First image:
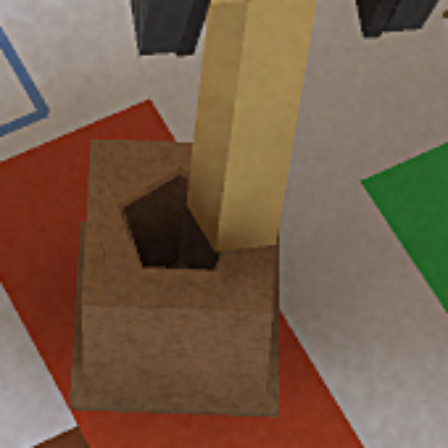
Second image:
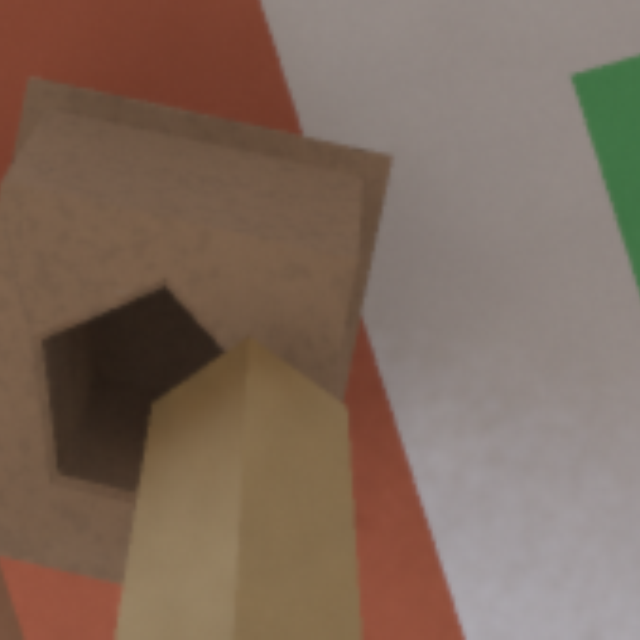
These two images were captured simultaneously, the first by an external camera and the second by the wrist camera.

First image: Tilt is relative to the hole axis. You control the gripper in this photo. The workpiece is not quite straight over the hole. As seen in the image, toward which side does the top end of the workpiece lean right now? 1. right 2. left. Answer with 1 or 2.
1

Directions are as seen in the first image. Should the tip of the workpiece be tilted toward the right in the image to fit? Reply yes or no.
yes

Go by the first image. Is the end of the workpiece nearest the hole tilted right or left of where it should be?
left

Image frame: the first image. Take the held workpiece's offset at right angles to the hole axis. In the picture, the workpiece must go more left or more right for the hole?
More left

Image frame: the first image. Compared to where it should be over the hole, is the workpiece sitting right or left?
right

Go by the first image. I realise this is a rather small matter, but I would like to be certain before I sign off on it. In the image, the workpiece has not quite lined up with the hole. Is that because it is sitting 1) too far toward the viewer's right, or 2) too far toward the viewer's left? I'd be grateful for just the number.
1

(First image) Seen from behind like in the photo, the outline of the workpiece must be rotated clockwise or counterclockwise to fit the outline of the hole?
clockwise

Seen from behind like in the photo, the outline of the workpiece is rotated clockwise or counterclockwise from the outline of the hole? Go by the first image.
counterclockwise

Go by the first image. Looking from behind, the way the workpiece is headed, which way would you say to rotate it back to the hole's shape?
Clockwise.
